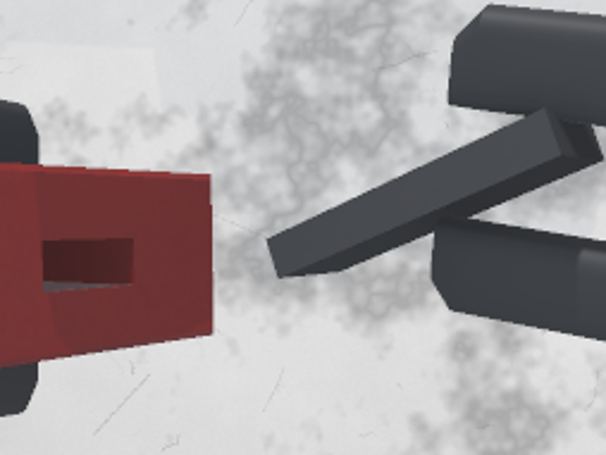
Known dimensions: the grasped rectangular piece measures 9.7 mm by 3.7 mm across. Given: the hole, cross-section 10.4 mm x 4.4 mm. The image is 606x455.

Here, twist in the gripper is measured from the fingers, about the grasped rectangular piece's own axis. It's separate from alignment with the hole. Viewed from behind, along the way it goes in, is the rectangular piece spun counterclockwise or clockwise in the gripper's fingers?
clockwise
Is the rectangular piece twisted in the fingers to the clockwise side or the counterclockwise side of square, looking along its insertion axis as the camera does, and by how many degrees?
the clockwise side, 17.2 degrees
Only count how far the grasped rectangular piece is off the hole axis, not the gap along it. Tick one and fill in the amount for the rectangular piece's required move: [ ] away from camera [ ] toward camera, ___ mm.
Toward camera, 13.3 mm
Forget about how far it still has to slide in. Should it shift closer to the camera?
Yes
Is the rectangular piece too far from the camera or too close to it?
Too far from the camera, by 13.3 mm.
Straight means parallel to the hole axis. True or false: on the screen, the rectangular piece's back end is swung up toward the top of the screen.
True
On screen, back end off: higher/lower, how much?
Higher, 20.3°
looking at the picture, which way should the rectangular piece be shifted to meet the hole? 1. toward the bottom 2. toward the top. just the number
1
